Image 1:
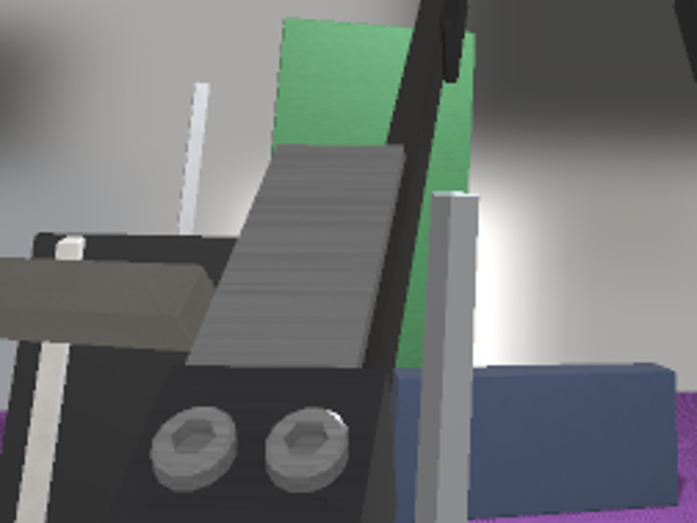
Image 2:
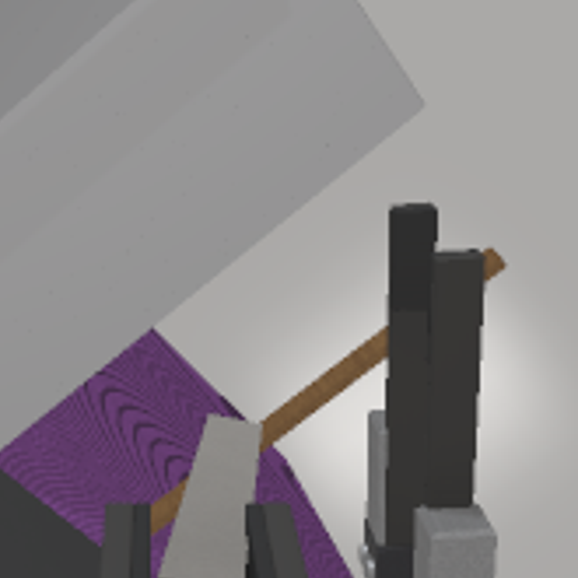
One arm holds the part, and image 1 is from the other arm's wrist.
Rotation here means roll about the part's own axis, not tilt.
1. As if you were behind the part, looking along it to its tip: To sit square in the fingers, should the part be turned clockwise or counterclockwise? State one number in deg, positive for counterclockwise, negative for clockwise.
10.7

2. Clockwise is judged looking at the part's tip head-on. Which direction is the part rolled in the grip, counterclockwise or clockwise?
counterclockwise
